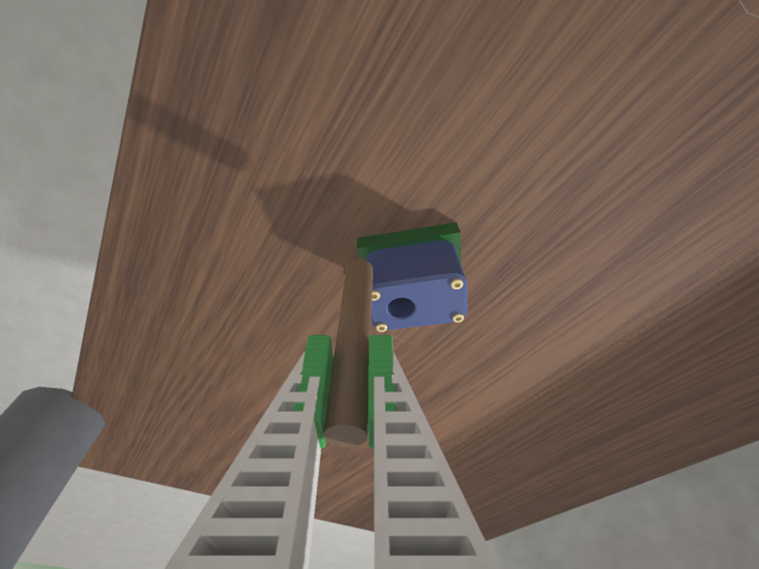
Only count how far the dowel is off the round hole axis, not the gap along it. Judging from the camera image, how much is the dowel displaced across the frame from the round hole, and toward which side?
21 mm toward the left
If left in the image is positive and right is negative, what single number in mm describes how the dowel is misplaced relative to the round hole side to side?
+21 mm
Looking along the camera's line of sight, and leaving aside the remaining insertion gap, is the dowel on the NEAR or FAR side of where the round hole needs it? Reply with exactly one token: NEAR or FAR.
NEAR
